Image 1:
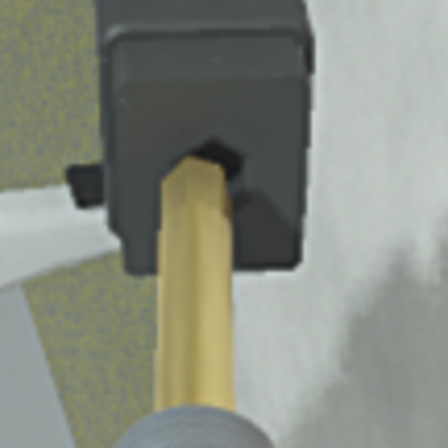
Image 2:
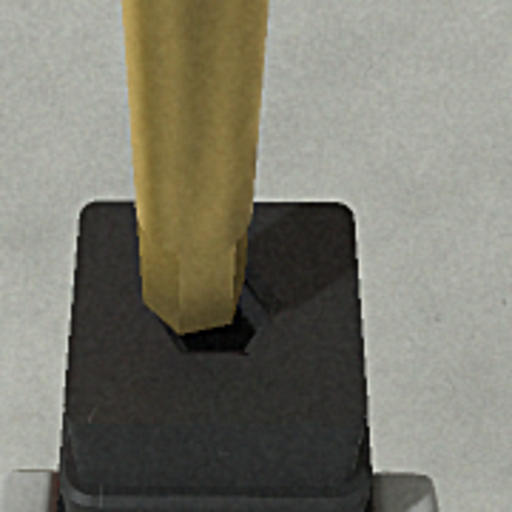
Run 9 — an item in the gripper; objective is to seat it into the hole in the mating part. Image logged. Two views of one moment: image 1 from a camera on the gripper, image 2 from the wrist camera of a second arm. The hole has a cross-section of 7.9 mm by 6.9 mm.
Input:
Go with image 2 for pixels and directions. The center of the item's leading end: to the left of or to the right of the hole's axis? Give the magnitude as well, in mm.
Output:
1.6 mm left
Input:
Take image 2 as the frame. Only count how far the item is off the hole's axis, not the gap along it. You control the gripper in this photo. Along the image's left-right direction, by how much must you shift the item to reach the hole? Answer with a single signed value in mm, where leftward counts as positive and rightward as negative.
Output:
-1.6 mm
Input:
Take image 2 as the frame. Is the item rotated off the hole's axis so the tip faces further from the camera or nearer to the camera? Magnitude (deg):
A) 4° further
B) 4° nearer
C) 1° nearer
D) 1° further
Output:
A
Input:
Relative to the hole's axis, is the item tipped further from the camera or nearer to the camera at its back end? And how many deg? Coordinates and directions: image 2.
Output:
4° nearer
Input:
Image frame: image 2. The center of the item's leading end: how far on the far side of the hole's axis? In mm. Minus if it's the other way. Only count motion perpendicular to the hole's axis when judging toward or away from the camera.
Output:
-2.1
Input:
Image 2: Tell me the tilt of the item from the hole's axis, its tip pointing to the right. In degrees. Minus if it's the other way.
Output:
-1
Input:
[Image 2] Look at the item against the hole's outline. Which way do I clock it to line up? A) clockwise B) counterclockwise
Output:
A
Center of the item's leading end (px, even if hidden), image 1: (195, 187)
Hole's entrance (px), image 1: (213, 181)
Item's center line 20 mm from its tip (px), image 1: (195, 292)
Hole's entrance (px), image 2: (216, 305)
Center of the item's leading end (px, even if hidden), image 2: (194, 294)
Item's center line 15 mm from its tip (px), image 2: (194, 154)
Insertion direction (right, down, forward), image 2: [0.00, 0.51, 0.86]
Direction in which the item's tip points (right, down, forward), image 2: [-0.02, 0.45, 0.89]
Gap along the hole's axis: 4.3 mm
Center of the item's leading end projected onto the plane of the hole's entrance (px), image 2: (194, 329)
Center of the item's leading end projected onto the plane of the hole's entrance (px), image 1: (193, 167)
